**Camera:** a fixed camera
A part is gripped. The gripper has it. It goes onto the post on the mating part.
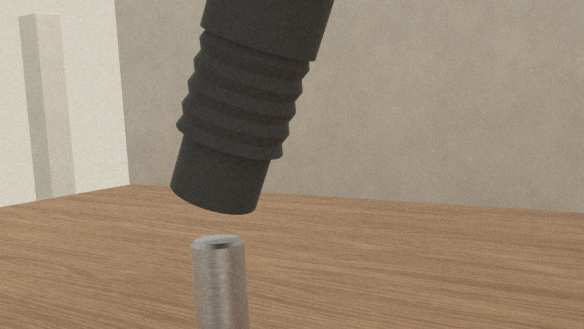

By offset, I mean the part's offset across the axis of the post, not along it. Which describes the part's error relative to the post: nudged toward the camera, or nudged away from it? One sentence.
It's nudged toward the camera.
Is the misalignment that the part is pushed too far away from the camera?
No
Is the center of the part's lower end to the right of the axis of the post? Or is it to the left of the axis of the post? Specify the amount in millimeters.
Left, 0.2 mm
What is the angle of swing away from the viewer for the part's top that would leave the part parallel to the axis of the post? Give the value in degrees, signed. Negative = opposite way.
12.1
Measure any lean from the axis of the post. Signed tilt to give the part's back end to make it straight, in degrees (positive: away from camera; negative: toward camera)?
+12.1°
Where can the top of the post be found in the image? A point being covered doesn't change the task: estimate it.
(217, 239)
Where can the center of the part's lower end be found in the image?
(213, 195)
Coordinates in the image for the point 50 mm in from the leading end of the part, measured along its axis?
(260, 34)
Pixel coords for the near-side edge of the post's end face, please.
(217, 243)
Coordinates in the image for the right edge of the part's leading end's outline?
(255, 206)
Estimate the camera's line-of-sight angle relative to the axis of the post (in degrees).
78.2°
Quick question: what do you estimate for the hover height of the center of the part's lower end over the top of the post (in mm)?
13.8 mm
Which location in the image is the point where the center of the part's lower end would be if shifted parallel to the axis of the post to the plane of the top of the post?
(216, 240)
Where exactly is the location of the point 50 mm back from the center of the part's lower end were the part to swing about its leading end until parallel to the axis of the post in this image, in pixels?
(201, 27)
